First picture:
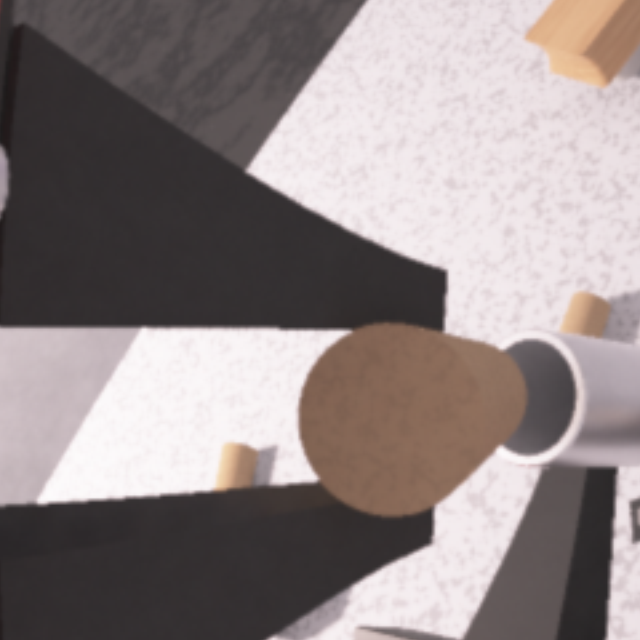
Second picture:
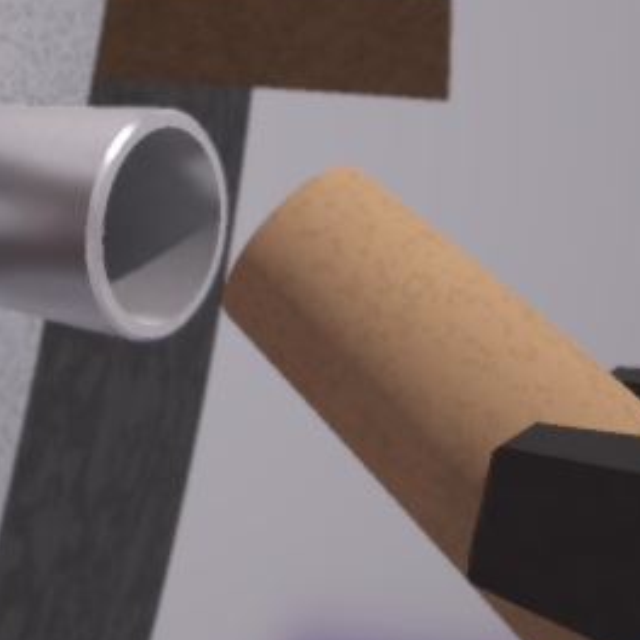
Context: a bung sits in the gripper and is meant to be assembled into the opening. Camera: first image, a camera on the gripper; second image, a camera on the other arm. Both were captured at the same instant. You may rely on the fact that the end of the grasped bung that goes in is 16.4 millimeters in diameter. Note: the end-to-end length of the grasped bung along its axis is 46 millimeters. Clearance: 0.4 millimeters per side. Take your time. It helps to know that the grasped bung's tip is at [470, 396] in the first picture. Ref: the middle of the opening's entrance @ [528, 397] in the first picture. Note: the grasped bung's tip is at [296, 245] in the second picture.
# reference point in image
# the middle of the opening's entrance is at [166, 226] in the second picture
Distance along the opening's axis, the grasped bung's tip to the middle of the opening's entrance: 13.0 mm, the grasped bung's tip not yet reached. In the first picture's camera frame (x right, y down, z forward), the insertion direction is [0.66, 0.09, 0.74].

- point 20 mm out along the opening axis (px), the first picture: [434, 389]
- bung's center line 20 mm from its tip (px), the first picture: [442, 404]
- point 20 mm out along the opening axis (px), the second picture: [380, 251]
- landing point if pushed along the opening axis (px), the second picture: [162, 229]
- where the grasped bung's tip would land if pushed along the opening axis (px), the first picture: [529, 401]
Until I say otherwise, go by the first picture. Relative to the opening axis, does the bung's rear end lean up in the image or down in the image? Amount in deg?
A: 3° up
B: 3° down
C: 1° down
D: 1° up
B
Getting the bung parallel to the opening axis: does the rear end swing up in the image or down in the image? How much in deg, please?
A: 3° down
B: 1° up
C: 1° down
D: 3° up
D
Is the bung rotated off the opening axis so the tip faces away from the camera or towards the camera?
away
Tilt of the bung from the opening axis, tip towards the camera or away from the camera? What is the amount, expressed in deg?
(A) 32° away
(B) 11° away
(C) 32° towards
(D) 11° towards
A
